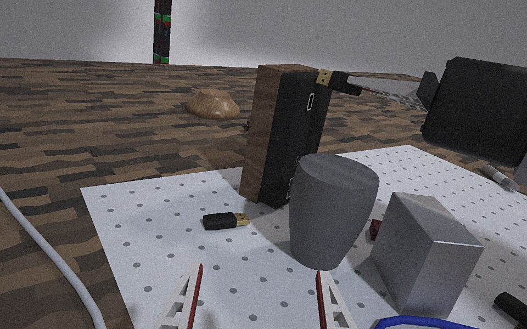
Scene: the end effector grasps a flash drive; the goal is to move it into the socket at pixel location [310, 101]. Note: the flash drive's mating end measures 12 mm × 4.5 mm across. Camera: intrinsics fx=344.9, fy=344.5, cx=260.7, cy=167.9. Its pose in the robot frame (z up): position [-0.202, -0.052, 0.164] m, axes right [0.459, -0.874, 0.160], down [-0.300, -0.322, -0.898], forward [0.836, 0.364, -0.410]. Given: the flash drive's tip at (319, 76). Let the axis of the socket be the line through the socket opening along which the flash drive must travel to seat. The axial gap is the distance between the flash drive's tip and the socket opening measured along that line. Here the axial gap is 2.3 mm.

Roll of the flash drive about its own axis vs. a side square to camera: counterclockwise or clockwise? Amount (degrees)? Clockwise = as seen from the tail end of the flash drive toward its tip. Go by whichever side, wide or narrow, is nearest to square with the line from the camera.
Hard to tell from this view: probably between 20° clockwise and 11° counterclockwise. I'd look again from closer, or from another side.
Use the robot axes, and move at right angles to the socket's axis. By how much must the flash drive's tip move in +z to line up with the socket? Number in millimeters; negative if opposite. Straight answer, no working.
-22
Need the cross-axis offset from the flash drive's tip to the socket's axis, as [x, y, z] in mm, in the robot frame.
[-0.5, 0.1, -22.2]
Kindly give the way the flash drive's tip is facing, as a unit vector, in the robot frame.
[0.17, 0.98, 0.00]
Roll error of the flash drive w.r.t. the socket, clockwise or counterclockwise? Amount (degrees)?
Hard to tell from this view: probably between 25° clockwise and 6° counterclockwise. A closer look or another angle would help.
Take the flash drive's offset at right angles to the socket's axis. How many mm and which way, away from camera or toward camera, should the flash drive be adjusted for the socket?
4 mm away from the camera.
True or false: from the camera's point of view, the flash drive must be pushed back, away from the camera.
True
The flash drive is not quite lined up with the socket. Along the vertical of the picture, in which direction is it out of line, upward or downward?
Upward
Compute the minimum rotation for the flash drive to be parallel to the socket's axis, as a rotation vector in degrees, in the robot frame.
[0, 0, 0]
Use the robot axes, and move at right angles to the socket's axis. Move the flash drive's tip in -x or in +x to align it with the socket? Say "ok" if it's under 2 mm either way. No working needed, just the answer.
ok
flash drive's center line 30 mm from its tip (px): (352, 85)
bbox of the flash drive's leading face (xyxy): [315, 68, 322, 84]
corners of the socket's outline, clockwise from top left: (310, 95), (313, 94), (310, 108), (307, 109)
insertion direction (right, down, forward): [-0.78, -0.37, 0.50]
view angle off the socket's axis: 63°
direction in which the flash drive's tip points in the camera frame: [-0.78, -0.37, 0.50]
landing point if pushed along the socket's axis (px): (316, 75)
